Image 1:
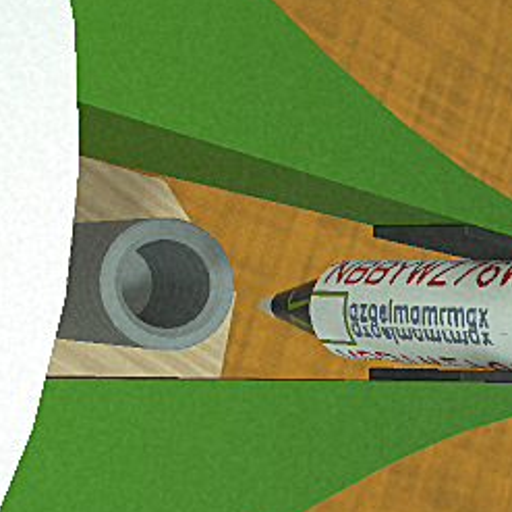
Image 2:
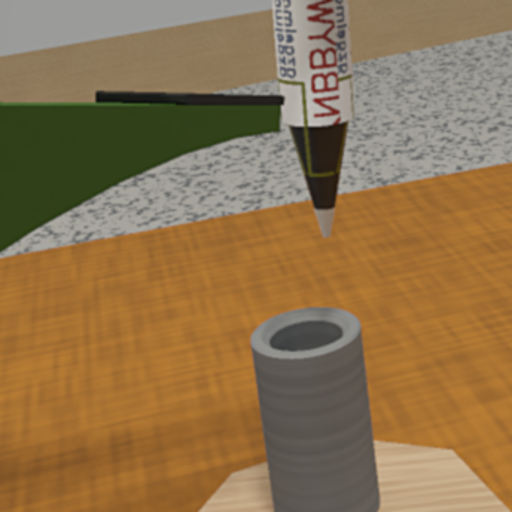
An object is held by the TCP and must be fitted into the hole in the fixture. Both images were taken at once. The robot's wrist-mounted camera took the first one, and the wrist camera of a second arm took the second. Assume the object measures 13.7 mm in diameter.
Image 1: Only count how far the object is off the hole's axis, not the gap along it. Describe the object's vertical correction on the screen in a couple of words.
Move it up
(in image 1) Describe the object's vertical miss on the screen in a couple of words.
Too far down
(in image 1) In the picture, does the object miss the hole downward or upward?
It misses downward in the picture.
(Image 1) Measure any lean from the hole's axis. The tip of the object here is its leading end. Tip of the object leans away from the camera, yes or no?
No
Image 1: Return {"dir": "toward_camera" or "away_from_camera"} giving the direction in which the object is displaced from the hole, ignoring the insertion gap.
{"dir": "away_from_camera"}
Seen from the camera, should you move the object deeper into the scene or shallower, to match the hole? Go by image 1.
Shallower
